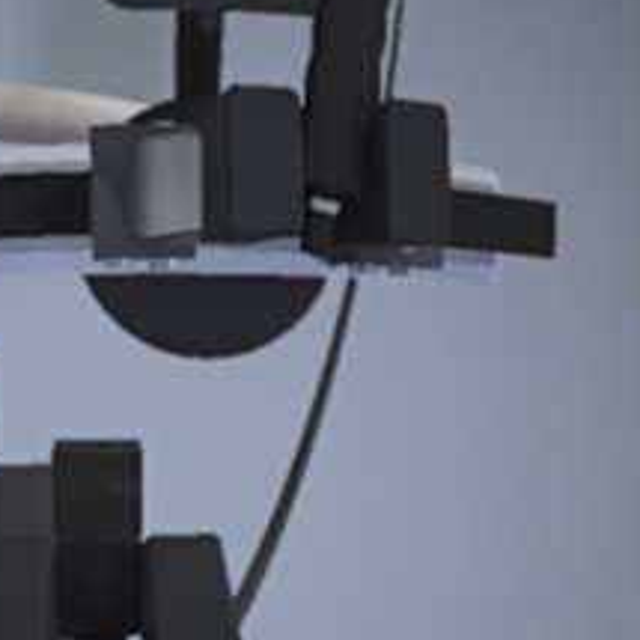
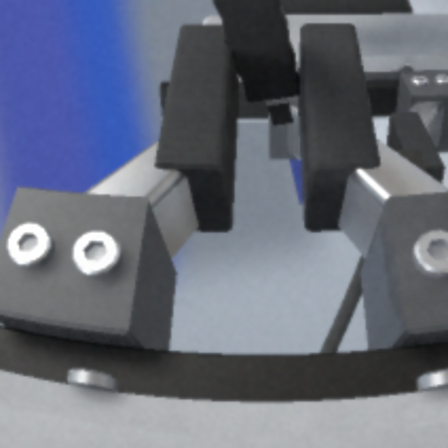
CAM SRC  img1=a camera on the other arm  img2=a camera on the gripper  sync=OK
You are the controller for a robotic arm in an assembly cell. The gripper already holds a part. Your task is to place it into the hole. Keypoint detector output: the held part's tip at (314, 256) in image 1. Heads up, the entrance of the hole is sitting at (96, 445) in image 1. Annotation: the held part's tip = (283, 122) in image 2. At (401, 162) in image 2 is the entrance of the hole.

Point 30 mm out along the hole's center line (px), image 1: (92, 187)
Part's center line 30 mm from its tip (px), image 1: (348, 38)
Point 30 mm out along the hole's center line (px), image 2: (429, 69)
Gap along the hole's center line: 22.6 mm
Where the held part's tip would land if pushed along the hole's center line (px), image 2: (282, 187)
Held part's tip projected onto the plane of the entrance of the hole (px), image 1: (310, 433)

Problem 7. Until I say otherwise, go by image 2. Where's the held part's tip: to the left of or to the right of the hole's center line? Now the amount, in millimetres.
Left, 25.2 mm

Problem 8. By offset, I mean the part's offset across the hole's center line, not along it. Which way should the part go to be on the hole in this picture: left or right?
right

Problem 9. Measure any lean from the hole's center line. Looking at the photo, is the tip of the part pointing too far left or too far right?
It's pointing too far right.

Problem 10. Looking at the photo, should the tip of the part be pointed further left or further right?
It should be pointed further left.

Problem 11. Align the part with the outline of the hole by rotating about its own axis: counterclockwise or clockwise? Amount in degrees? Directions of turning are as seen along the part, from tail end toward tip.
Hard to tell from this view: probably between 18 deg clockwise and 18 deg counterclockwise. I'd look again from closer, or from another side.

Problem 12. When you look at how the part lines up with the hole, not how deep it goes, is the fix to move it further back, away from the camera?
Yes

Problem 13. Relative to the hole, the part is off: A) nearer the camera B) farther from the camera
A

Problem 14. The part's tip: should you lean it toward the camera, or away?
toward

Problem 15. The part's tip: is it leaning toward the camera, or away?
away

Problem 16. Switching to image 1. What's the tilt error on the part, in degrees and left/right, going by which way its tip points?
11° left

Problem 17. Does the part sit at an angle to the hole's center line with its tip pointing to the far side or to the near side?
Near side
